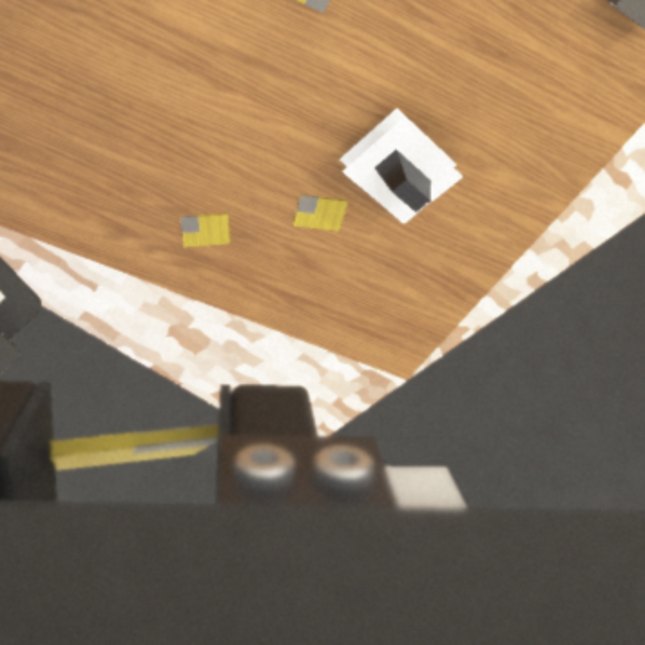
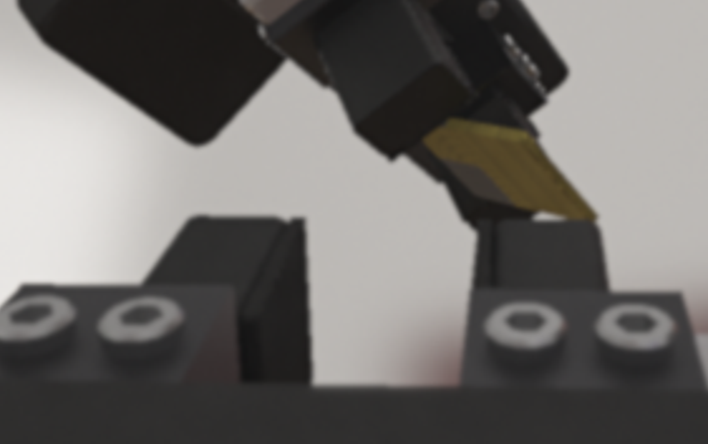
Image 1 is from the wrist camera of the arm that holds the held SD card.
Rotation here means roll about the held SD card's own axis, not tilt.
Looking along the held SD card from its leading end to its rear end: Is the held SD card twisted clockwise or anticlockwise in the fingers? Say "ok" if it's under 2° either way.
clockwise
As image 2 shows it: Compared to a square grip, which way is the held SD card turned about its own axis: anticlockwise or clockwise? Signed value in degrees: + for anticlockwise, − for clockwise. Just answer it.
-8
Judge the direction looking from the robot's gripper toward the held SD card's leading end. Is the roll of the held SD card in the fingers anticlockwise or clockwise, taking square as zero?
anticlockwise
